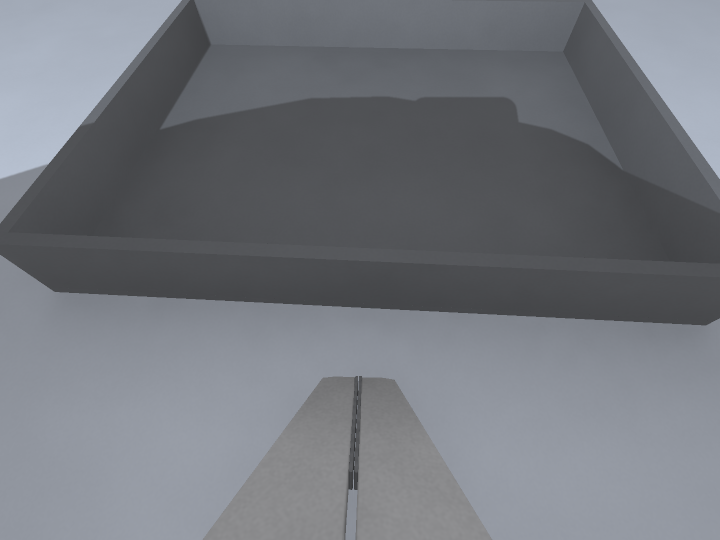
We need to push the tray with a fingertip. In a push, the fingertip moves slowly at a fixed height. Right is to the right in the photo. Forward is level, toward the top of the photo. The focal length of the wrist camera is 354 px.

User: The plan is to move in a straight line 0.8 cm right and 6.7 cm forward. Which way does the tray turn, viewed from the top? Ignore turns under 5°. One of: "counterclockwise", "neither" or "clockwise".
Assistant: neither

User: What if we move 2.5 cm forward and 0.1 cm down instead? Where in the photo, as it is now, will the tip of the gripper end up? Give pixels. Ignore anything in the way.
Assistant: (358, 298)
